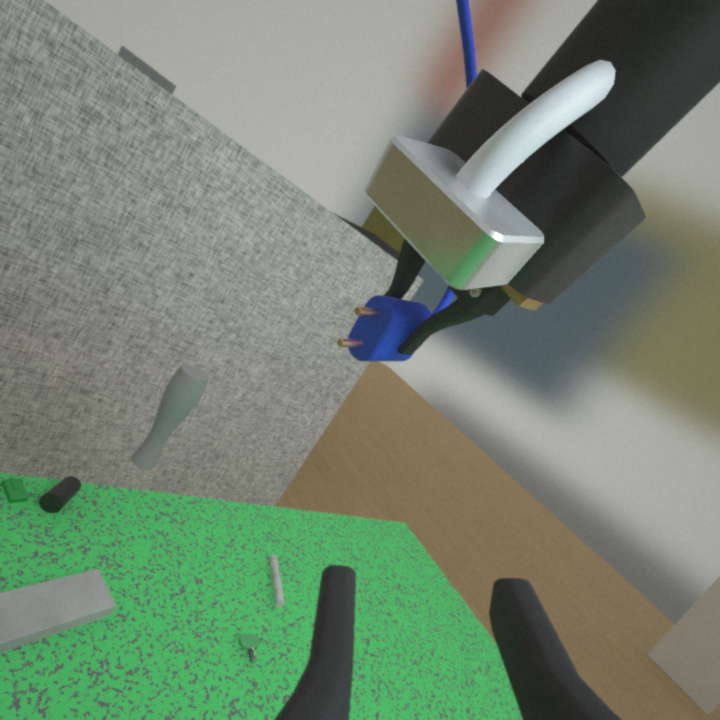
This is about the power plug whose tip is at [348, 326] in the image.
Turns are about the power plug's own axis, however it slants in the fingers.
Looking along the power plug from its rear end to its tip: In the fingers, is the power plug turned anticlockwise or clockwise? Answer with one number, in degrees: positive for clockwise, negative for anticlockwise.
12

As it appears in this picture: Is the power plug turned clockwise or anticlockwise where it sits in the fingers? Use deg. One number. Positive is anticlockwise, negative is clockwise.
12

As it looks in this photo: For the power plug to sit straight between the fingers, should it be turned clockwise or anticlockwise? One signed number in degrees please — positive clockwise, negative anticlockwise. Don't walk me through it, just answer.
12
